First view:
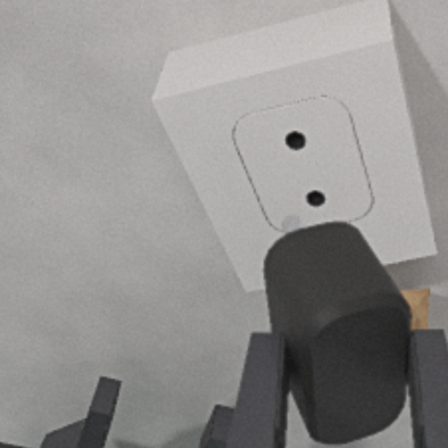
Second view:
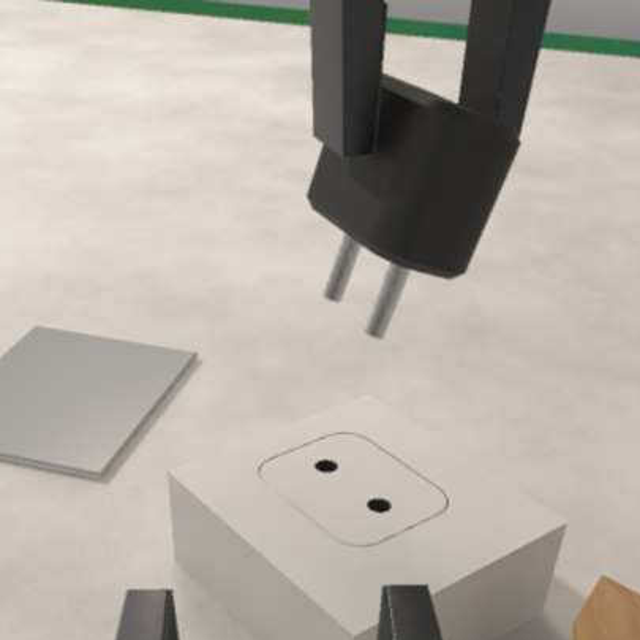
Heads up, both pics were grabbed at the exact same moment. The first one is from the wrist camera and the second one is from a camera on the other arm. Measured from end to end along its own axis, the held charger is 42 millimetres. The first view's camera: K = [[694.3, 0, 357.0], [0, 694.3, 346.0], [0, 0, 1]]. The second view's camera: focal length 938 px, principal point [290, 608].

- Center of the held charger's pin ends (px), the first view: [293, 255]
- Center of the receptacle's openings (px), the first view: [306, 170]
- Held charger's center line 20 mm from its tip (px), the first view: [322, 309]
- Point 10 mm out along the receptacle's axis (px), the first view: [305, 192]
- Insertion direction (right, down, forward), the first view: [-0.02, -0.73, 0.68]
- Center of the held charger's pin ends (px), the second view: [351, 317]
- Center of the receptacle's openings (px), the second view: [352, 485]
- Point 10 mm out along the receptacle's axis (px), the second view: [355, 448]
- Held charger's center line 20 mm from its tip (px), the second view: [388, 218]
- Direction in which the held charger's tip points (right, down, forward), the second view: [-0.33, 0.80, 0.51]
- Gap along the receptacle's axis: 39.9 mm
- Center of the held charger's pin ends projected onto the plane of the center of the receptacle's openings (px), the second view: [339, 479]
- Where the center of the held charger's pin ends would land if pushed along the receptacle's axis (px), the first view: [299, 160]
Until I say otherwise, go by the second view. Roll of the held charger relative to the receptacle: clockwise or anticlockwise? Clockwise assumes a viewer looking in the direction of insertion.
Clockwise
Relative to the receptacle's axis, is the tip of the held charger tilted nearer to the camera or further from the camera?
Nearer
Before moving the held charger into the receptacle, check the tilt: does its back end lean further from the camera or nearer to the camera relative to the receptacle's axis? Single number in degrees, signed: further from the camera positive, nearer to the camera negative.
12
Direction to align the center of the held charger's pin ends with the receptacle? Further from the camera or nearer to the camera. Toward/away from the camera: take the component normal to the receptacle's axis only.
Nearer
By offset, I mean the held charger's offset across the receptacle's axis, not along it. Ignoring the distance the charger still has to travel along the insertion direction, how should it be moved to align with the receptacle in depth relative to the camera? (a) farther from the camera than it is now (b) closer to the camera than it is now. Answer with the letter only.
b
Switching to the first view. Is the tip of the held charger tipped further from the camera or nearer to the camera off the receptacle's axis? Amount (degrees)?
4 deg further
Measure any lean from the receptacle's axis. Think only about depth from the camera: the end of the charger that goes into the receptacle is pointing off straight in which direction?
Away from the camera
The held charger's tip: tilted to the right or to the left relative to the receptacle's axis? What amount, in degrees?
20 deg left
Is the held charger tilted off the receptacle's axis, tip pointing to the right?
No
